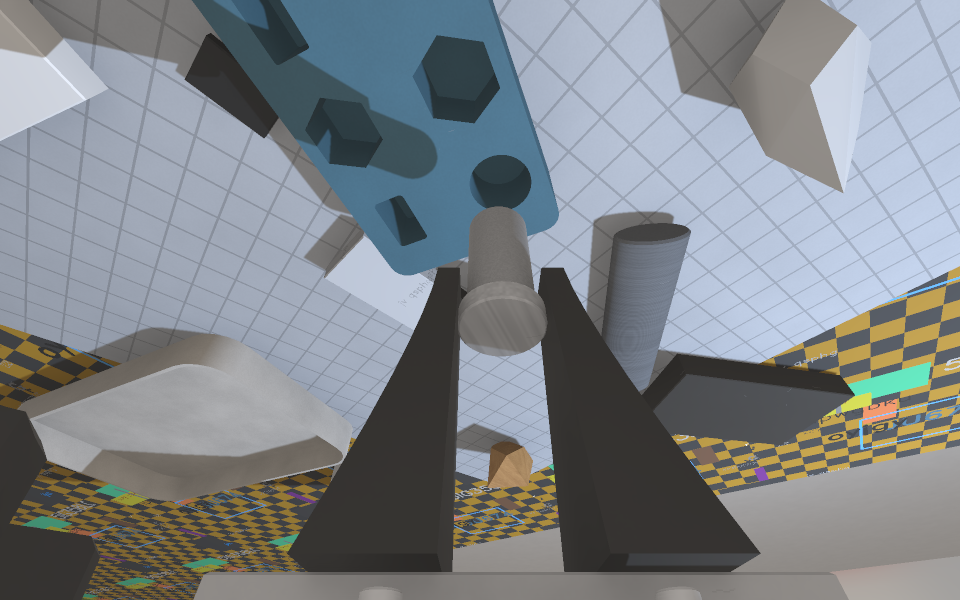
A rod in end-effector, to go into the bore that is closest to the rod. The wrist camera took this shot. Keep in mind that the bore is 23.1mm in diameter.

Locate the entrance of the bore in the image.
(500, 184)

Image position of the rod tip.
(497, 227)

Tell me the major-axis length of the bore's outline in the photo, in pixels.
62

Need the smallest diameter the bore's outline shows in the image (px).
56

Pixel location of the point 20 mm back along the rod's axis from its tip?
(499, 266)

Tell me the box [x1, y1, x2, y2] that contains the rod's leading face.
[475, 208, 519, 245]

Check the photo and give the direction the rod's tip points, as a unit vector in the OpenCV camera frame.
[0.00, -0.70, 0.72]

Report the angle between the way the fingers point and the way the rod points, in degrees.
0

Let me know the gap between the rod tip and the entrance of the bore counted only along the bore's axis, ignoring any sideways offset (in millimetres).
27

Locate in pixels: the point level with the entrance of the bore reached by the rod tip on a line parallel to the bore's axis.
(495, 186)

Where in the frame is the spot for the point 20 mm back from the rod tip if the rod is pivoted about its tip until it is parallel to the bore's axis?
(499, 266)

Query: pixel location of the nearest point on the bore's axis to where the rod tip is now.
(503, 225)

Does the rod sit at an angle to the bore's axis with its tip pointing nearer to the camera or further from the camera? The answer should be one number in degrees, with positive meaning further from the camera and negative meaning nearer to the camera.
0

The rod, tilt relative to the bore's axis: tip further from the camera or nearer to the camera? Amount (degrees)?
0 degrees

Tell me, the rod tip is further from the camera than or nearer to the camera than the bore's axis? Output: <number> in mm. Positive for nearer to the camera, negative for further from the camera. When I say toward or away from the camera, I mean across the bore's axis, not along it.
-1

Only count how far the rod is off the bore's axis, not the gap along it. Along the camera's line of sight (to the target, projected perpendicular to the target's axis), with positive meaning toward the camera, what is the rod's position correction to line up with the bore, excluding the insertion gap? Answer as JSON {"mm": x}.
{"mm": 1}

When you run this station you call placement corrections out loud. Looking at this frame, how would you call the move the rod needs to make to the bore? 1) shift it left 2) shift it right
2
